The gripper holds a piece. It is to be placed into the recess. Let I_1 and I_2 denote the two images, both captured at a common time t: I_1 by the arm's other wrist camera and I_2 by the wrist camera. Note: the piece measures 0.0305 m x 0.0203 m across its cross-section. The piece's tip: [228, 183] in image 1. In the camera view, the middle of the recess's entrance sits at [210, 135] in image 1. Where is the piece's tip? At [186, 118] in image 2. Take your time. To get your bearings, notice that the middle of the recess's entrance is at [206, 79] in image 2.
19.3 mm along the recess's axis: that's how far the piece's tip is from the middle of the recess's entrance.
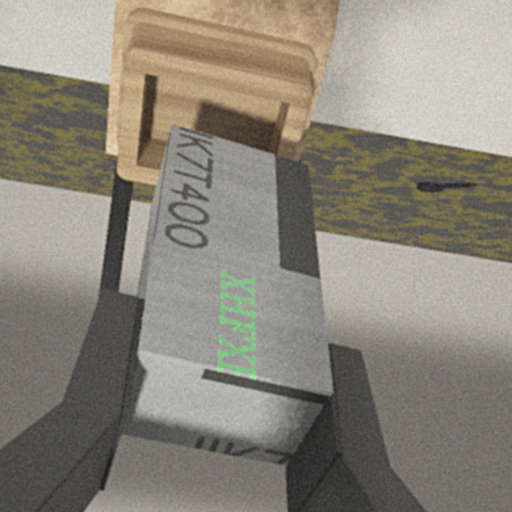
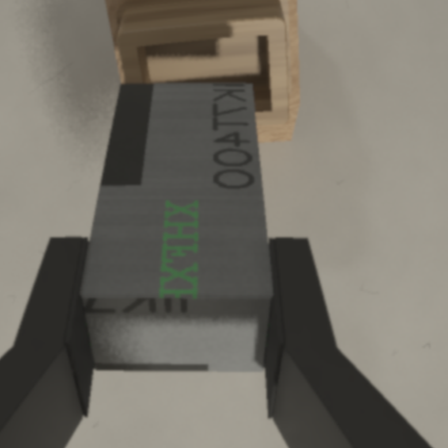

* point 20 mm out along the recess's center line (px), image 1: [207, 180]
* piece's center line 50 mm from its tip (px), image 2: [180, 263]
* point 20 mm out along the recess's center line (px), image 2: [206, 118]
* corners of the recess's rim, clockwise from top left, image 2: [136, 46], [268, 34], [272, 111], [149, 121]
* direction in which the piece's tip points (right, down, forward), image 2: [-0.01, -0.75, 0.67]
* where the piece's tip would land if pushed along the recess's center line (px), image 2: [188, 80]
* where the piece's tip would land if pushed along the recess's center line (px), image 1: [229, 140]
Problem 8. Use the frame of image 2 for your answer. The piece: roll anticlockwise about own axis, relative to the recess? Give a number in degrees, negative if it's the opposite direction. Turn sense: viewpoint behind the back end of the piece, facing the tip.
-6.3
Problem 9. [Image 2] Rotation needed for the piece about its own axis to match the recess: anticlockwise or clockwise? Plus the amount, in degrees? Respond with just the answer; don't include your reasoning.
anticlockwise, 6.3°
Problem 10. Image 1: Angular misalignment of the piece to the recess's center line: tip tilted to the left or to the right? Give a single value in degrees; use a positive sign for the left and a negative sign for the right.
0.0
